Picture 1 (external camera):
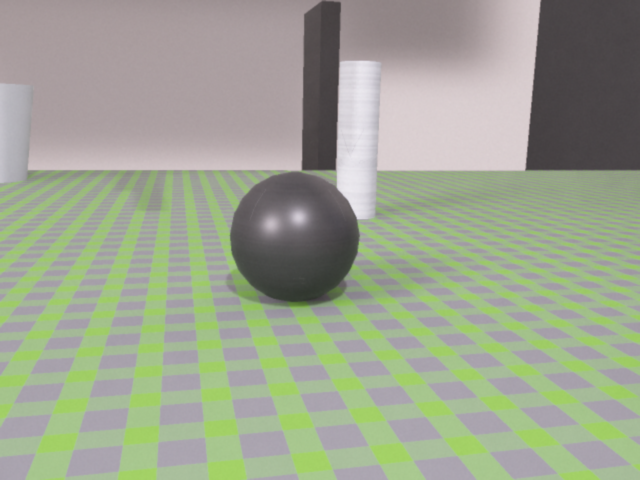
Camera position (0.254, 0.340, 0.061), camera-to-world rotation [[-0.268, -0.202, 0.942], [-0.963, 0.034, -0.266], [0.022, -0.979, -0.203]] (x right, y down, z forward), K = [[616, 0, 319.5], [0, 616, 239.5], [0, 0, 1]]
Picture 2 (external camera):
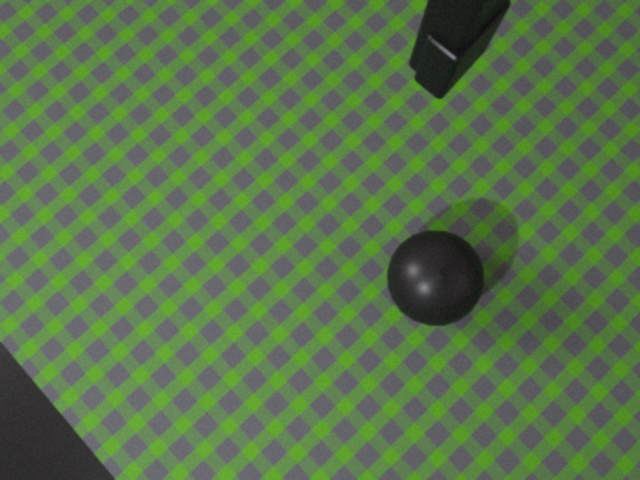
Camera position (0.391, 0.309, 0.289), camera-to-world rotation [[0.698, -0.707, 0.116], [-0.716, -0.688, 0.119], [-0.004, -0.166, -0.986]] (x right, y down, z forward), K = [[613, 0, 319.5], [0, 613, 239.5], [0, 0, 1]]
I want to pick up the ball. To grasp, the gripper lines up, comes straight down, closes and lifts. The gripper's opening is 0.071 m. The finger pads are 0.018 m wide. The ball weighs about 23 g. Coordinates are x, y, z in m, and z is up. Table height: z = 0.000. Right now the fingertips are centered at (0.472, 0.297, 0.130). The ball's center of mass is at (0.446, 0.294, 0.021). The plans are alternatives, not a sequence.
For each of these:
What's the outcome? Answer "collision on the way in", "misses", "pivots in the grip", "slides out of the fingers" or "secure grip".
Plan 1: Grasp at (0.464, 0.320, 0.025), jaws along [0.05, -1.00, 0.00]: collision on the way in
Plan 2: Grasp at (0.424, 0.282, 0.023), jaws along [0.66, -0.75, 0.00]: slides out of the fingers
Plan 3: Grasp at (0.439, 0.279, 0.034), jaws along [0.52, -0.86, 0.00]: slides out of the fingers
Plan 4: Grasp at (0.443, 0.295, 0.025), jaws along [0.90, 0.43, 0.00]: secure grip
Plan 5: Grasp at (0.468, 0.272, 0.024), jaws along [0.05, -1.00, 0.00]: collision on the way in
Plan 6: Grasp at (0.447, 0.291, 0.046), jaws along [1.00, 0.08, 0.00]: misses
